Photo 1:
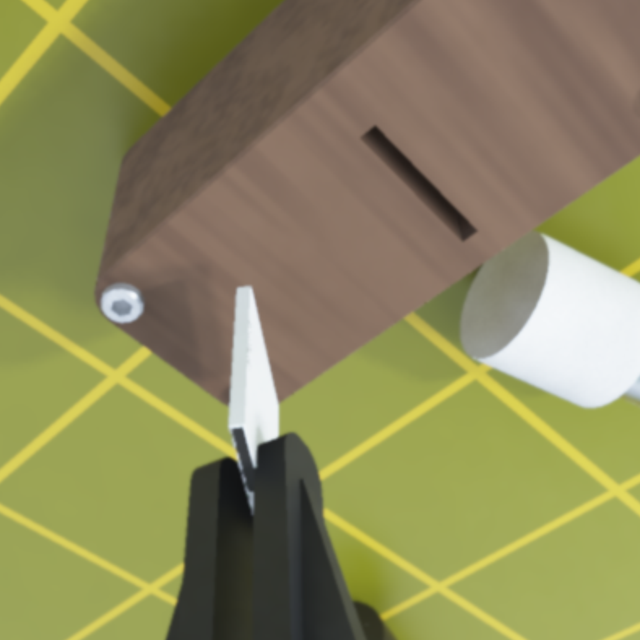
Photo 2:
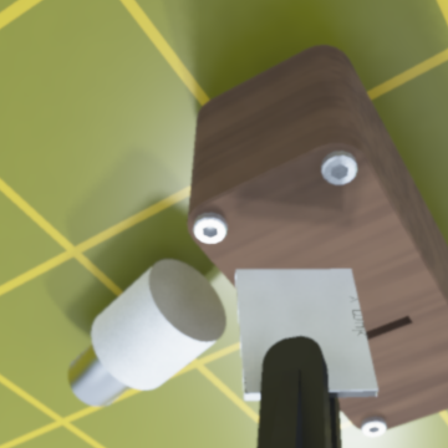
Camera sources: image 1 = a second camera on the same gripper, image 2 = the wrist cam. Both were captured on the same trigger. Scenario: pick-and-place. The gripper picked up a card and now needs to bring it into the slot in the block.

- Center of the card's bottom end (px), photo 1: (258, 348)
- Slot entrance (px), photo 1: (421, 186)
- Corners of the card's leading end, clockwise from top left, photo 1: (237, 287), (250, 285), (277, 403), (265, 405)
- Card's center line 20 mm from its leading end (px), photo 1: (255, 432)
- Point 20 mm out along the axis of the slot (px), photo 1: (437, 266)
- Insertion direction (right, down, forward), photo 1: [0.01, -0.69, 0.72]
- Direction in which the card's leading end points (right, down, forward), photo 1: [0.02, -0.65, 0.76]
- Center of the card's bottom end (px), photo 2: (293, 272)
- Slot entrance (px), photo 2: (363, 337)
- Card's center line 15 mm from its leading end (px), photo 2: (301, 325)
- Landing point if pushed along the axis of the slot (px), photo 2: (292, 246)
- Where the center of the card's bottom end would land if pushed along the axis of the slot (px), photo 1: (258, 316)
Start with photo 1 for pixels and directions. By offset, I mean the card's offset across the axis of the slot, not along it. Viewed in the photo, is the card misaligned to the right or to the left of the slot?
Left
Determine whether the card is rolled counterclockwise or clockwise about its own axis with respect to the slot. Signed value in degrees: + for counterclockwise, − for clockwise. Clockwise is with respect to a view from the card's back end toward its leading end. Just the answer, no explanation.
-33.7
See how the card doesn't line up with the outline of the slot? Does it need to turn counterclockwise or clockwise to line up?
counterclockwise
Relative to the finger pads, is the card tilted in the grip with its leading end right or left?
Left
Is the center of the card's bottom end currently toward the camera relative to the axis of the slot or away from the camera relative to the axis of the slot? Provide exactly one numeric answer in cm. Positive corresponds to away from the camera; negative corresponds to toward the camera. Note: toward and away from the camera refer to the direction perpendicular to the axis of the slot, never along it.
2.2
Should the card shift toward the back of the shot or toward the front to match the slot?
Toward the front
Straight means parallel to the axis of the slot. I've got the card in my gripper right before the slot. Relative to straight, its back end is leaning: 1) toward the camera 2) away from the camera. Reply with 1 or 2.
1
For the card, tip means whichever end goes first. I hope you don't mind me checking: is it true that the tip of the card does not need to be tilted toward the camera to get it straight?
No
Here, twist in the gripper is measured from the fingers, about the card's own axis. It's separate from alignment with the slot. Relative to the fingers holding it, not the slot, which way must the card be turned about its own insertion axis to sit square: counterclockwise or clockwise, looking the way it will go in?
Counterclockwise
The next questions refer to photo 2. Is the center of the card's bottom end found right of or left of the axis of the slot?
Left
